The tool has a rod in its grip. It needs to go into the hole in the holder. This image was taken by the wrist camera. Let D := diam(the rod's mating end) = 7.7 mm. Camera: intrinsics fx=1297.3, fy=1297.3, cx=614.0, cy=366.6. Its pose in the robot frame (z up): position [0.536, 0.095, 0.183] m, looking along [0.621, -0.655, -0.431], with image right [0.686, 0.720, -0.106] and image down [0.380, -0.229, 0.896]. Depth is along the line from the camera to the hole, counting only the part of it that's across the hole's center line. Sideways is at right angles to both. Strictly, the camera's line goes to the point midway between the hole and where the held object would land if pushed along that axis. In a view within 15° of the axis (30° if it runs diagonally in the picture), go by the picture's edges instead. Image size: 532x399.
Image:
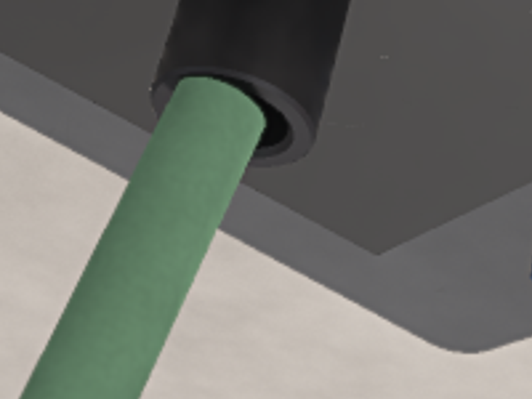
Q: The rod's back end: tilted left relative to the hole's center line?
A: Yes

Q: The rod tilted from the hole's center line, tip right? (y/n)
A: Yes

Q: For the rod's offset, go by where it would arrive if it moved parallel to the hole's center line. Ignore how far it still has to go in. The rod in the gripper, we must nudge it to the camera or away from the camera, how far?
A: Away from the camera, 2.7 mm.

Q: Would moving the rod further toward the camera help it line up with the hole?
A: No

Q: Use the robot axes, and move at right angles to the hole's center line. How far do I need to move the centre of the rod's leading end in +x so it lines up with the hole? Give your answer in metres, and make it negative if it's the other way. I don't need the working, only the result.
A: 0.0022

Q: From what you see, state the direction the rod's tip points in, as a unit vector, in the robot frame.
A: [0.11, 0.08, -0.99]

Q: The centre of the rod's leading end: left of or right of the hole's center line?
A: Left

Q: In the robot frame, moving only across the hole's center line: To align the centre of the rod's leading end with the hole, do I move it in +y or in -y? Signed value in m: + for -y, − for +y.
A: 0.0020

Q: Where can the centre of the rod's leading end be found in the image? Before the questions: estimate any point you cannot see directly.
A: [220, 107]

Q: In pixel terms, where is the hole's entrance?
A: [232, 122]

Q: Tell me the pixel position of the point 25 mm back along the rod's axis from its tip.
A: [98, 360]

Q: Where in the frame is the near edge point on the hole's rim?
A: [241, 93]

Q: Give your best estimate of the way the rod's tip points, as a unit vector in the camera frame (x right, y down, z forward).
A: [0.24, -0.86, 0.44]

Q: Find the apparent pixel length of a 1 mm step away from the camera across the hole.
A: 6.2

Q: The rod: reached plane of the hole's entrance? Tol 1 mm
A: Yes

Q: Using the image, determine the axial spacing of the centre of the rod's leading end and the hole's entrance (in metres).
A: 0.0007 m

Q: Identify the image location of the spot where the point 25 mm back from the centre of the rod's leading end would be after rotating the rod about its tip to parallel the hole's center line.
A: [143, 370]

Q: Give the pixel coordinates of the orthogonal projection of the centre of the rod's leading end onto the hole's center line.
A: [230, 128]

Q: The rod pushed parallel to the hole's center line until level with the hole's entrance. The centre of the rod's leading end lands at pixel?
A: [222, 101]
